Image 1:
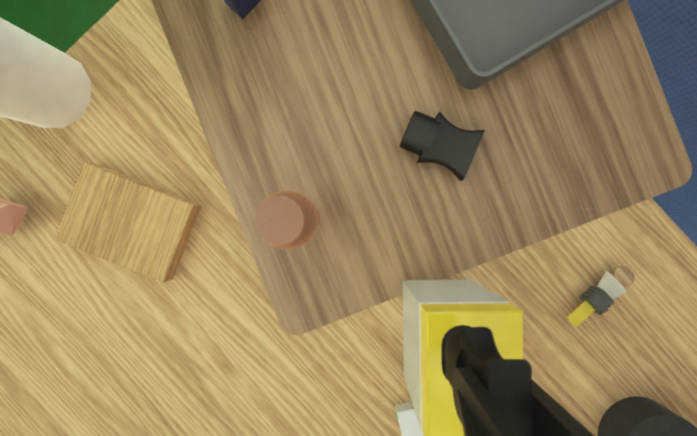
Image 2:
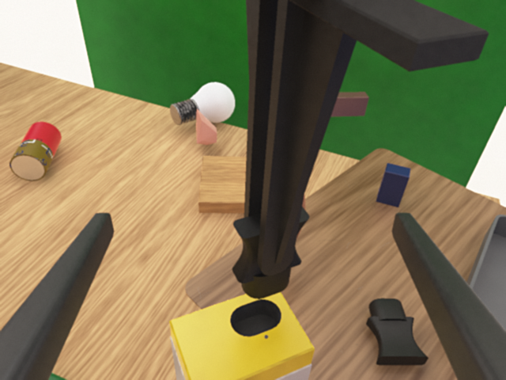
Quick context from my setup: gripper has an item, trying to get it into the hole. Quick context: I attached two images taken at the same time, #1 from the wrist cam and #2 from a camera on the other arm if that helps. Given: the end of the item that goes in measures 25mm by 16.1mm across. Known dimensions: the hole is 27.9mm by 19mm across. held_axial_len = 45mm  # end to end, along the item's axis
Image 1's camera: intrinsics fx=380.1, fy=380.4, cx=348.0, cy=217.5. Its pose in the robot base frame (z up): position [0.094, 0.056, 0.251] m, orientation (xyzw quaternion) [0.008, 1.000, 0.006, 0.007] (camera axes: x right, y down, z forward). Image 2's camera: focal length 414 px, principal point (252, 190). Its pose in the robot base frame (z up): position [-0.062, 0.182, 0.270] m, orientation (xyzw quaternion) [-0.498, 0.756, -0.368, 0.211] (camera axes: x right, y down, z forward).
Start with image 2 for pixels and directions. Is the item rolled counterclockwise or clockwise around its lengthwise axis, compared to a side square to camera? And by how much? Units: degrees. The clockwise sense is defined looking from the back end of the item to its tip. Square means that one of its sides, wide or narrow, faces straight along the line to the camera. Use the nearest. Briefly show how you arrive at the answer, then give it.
Across its tip, its midline runs from (244, 291) to (285, 276)
Square to the camera, that would run from (242, 281) to (288, 286)
So it's rolled about 31° counterclockwise
Answer: 31° counterclockwise
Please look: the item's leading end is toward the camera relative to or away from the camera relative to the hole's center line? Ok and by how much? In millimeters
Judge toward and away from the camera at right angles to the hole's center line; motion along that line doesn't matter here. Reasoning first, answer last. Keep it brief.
Image 2: tip at (265, 283), hole at (256, 317)
Image 1: tip at (464, 358), hole at (462, 355)
Let g be the gap along the axis, d the offset away from image 2's camera, and s the offset to the right in image 2
s ≈ 3.1 mm
In image 2 it looks 16.6 mm out along the axis: 0.55 g + 0.84 d - 0.01 s = 16.6
In image 1 it looks 1.2 mm out along the axis: 0.43 g - 0.83 d - 0.36 s = 1.2
Solving: g = 19.3 mm, d = 7.2 mm
Answer: 7.2 mm away
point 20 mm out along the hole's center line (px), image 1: (477, 374)
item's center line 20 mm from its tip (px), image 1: (481, 380)
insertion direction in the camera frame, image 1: [0.01, -0.01, 1.00]
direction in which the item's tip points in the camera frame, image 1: [0.02, -0.01, 1.00]
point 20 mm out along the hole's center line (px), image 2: (258, 294)
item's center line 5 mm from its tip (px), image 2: (265, 277)
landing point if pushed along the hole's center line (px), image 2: (262, 306)
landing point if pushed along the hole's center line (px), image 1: (452, 342)
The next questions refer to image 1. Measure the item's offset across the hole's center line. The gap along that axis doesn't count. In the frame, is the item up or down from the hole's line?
It's up from the line in the frame.
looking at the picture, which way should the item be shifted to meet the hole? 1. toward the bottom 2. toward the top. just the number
1
